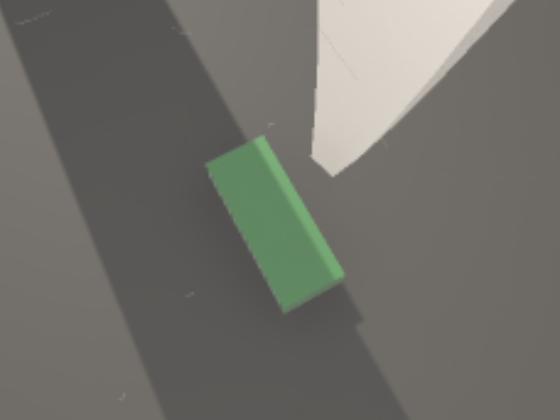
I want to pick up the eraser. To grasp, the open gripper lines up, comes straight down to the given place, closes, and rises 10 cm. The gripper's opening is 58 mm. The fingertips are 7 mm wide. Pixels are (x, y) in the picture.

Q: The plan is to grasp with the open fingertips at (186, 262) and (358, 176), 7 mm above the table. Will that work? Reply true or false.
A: true
